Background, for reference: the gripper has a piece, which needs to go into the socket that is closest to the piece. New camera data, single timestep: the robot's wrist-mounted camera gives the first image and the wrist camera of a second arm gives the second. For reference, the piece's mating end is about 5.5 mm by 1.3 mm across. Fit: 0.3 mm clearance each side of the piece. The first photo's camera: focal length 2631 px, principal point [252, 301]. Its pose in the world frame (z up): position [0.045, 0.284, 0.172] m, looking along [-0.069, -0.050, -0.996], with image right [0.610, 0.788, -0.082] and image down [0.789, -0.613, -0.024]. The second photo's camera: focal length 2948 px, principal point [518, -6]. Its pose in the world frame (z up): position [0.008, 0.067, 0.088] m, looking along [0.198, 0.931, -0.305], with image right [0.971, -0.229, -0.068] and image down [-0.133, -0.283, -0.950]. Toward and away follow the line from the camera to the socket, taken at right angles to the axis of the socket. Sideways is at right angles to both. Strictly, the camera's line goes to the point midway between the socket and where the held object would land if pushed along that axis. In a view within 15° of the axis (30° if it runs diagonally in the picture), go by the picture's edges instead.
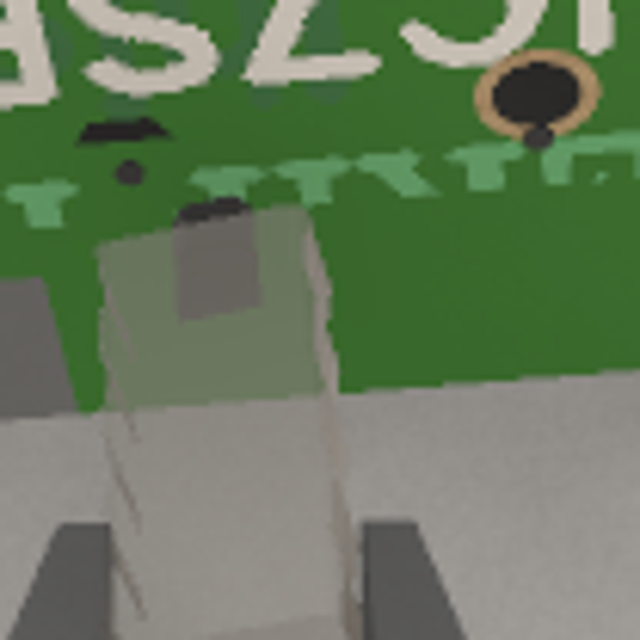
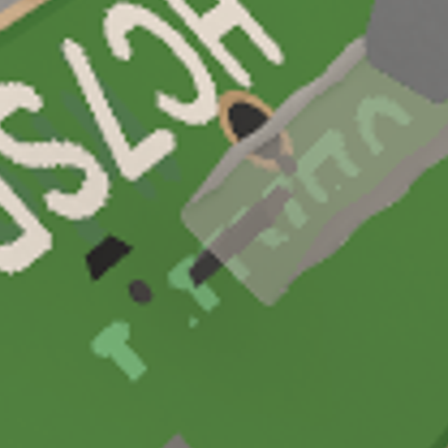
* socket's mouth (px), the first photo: [121, 130]
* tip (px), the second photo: [200, 266]
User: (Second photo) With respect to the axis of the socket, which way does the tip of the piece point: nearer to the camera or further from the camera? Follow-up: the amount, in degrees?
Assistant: 3.0° nearer
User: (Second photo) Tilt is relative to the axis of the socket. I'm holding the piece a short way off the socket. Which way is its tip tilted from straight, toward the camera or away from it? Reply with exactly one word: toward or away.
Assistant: toward
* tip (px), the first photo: [209, 206]
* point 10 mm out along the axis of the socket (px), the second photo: [188, 183]
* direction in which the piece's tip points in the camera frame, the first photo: [-0.06, -0.75, 0.66]
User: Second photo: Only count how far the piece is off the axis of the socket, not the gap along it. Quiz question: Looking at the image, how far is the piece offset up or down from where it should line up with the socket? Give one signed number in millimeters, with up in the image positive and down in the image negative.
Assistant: -5 mm
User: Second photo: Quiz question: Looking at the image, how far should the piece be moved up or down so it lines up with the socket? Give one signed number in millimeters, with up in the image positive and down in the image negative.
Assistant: +5 mm
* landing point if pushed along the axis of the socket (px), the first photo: [209, 181]
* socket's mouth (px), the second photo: [105, 255]
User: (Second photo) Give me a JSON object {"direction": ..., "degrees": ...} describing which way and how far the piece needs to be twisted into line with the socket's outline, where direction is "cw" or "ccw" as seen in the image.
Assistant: {"direction": "cw", "degrees": 6.7}
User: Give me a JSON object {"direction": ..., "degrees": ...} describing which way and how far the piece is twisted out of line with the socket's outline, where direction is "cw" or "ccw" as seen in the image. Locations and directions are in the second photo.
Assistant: {"direction": "ccw", "degrees": 6.7}
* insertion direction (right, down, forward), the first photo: [-0.01, -0.75, 0.66]
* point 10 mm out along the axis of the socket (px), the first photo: [117, 244]
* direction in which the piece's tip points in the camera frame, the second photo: [-0.69, 0.59, 0.41]
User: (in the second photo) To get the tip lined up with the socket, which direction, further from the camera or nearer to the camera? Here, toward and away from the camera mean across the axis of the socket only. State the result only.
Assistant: nearer
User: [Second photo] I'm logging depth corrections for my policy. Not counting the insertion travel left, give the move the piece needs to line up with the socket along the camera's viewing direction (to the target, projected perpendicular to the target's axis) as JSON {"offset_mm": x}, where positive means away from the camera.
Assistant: {"offset_mm": -5}
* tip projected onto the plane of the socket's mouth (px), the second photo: [182, 282]
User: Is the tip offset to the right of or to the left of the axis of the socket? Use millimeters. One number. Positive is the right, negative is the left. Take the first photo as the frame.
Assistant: 6
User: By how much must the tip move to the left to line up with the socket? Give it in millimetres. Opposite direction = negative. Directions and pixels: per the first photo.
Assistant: 6
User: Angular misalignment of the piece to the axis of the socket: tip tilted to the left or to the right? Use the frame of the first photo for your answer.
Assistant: left
